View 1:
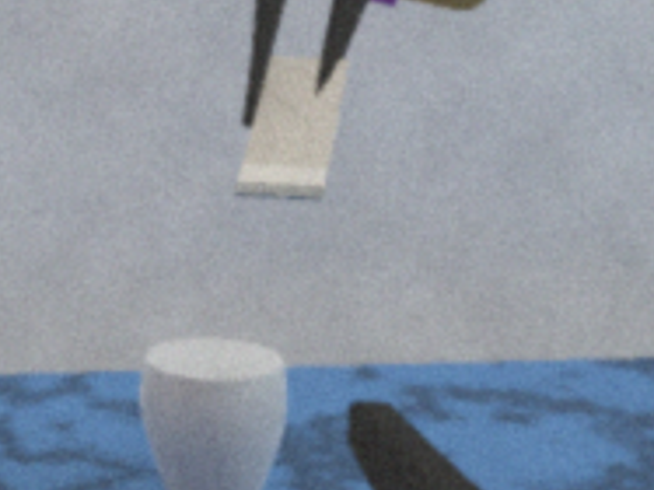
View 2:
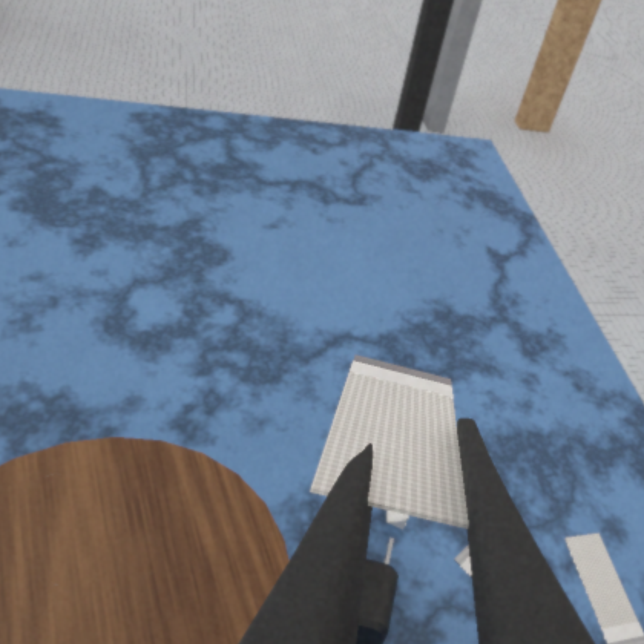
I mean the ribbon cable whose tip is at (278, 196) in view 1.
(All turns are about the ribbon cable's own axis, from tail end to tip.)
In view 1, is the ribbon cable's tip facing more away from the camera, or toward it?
toward
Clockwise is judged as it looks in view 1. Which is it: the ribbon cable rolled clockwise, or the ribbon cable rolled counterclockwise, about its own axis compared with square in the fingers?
counterclockwise
